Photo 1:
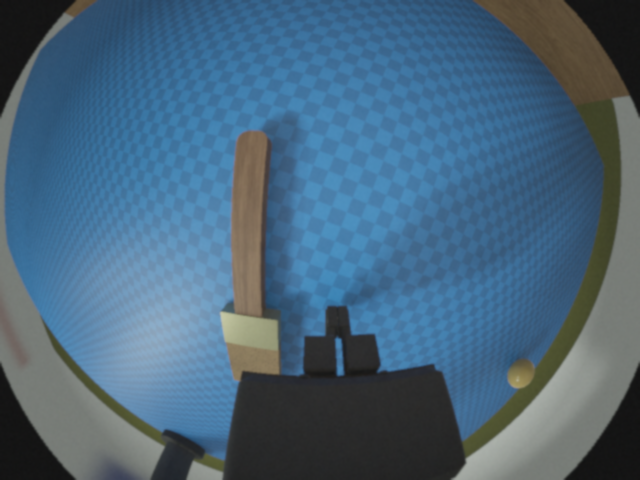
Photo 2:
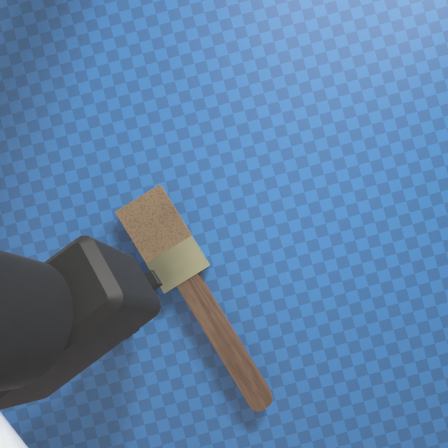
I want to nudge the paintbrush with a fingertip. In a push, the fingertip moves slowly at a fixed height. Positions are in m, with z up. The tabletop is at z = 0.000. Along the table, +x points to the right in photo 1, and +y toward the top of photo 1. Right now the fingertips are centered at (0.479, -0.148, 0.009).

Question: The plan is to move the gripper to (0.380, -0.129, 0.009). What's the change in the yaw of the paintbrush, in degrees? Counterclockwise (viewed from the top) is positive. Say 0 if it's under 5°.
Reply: 29

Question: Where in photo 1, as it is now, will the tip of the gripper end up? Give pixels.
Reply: (188, 278)

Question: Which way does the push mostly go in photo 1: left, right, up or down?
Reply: left
